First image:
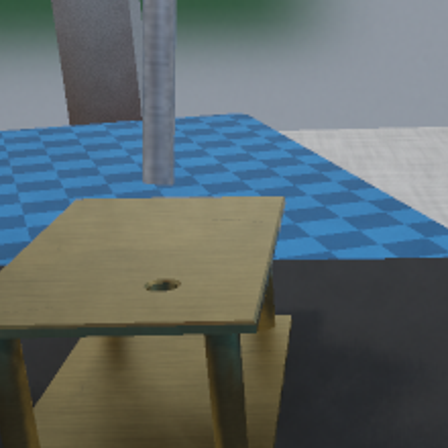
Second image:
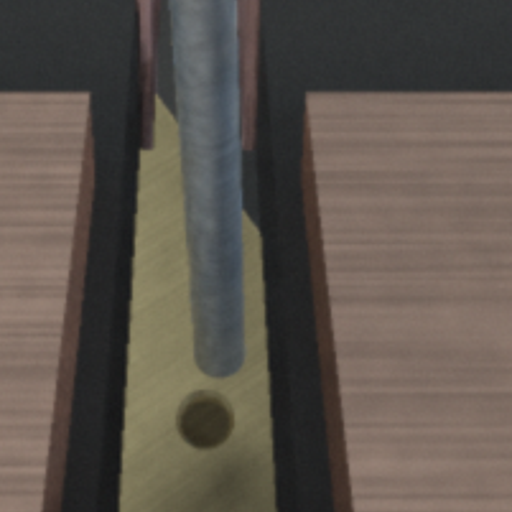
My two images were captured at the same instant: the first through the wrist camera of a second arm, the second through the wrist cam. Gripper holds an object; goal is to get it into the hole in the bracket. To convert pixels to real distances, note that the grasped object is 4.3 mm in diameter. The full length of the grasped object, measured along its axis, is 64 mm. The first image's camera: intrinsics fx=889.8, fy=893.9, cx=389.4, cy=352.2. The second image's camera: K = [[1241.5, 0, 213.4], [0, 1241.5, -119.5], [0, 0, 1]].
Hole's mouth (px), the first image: (162, 285)
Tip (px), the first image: (158, 183)
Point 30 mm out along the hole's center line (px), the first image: (138, 74)
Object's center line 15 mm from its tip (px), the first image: (159, 71)
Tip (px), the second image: (219, 354)
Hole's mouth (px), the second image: (205, 419)
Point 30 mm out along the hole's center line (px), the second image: (200, 280)
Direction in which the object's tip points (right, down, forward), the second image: [0.03, 0.79, 0.61]
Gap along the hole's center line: 15.4 mm
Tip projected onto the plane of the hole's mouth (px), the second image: (220, 418)
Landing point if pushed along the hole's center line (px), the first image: (169, 286)

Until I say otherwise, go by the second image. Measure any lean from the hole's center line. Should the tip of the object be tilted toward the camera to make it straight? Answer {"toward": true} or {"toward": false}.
{"toward": false}

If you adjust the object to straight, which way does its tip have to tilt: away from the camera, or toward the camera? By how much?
Away from the camera, 11 degrees

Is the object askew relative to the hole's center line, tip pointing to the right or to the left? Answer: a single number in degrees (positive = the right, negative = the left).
1

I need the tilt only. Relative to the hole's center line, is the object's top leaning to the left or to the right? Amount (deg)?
1 degree left

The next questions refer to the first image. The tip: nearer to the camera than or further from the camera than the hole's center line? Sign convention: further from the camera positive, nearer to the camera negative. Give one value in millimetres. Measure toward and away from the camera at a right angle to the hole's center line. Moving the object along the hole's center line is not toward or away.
-1.0

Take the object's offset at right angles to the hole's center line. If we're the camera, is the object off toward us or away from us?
toward us
